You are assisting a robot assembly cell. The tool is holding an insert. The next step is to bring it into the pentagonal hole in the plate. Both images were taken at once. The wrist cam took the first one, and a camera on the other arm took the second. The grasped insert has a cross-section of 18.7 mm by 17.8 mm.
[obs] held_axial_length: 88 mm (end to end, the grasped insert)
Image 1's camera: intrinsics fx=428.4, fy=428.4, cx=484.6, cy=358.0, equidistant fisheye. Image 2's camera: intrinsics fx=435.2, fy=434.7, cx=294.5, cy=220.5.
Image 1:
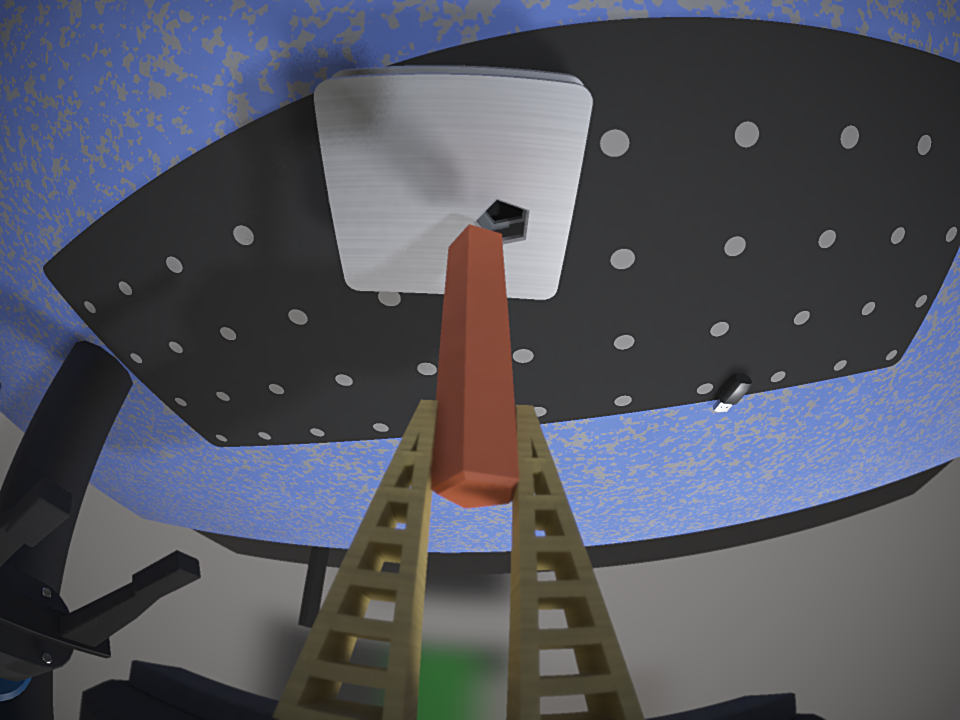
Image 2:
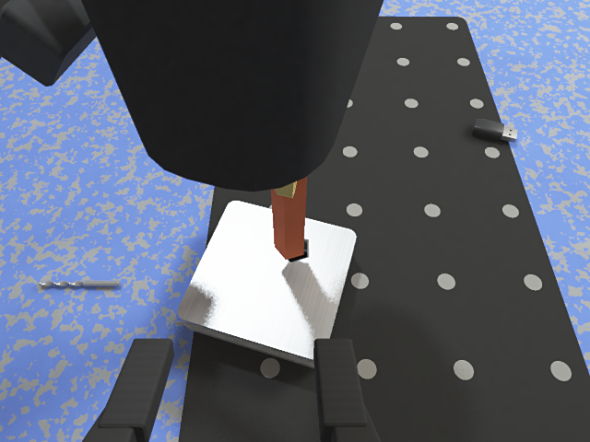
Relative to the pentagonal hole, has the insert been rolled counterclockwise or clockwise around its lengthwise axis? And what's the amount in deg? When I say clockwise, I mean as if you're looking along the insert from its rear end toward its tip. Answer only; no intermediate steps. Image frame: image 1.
Counterclockwise, 0.2°

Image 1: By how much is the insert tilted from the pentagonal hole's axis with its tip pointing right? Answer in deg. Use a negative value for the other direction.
-2.6

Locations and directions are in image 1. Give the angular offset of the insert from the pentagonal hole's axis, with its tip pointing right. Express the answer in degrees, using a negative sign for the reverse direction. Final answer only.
-2.6
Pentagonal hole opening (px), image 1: x=503, y=223
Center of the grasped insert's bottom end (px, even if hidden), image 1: x=477, y=245
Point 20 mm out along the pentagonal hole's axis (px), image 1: x=503, y=254
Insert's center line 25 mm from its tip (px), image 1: x=477, y=292
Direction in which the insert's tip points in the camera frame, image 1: [-0.01, -0.76, 0.65]
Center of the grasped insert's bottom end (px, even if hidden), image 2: x=290, y=247
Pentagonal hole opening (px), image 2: x=295, y=248
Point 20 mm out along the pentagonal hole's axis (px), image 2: x=294, y=232
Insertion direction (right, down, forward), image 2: [0.00, 0.55, 0.84]
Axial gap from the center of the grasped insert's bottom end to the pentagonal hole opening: 16 mm
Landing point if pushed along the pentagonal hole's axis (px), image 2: x=290, y=260
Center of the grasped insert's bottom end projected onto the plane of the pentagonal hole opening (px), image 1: x=479, y=221
